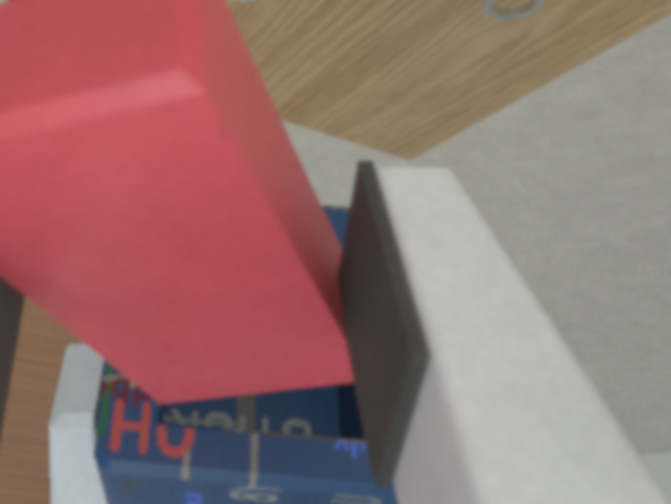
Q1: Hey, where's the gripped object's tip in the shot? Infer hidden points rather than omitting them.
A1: (259, 343)
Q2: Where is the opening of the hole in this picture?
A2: (268, 369)
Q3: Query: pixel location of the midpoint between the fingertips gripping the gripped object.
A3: (181, 226)
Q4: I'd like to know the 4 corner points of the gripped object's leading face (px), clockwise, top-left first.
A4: (173, 316), (347, 290), (358, 374), (173, 396)
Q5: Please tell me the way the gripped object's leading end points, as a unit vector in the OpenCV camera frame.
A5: [0.36, 0.53, 0.76]
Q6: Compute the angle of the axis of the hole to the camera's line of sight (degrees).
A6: 20
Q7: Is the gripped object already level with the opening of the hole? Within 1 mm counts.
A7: no
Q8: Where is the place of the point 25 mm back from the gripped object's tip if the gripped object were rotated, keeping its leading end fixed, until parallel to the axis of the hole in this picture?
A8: (283, 249)
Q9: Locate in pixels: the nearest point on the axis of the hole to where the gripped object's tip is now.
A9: (279, 334)
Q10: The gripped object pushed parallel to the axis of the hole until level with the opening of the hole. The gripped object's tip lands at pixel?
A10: (251, 377)
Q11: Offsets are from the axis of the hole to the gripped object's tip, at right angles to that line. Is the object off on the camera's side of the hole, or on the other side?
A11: the camera's side
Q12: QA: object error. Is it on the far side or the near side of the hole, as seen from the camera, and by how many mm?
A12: Near side, 1.9 mm
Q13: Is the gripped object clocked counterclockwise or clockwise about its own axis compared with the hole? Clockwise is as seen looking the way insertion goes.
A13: counterclockwise
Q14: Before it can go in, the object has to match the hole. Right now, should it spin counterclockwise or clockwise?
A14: clockwise
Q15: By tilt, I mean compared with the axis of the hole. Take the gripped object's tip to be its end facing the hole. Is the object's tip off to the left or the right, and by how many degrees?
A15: The right, 20°
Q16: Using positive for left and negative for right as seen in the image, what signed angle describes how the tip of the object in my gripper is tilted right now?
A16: -20°
